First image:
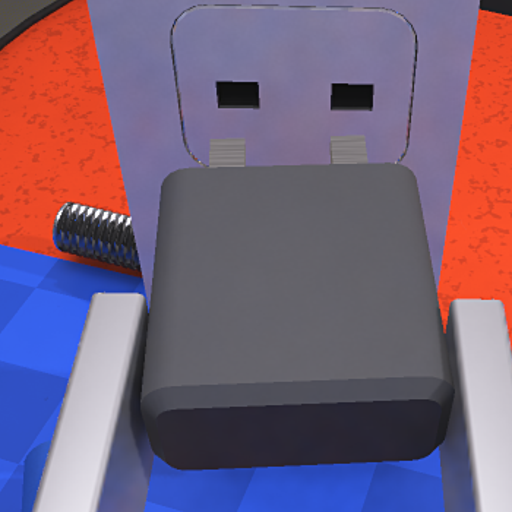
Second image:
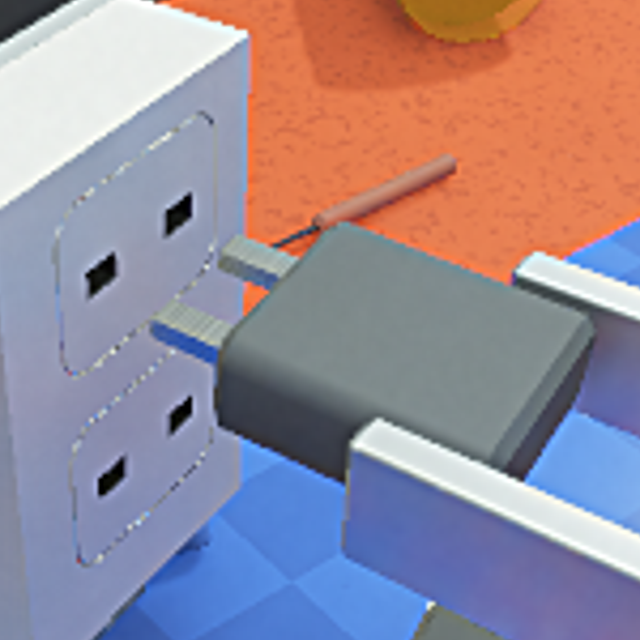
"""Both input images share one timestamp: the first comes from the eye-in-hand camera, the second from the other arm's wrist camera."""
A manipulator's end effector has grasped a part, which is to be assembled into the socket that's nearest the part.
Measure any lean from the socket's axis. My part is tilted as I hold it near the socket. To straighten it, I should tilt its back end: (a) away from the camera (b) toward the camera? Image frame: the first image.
b
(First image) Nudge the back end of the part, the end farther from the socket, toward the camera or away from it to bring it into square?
Toward the camera
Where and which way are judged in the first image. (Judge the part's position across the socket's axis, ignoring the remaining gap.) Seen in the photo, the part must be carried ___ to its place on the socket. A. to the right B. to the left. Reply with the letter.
A
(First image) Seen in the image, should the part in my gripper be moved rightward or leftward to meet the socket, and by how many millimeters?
Rightward, 0.7 mm
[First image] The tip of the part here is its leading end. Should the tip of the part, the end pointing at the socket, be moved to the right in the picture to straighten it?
Yes
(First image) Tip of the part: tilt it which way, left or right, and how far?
4° to the right
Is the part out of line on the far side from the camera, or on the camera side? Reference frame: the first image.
On the far side from the camera, 2.7 mm.
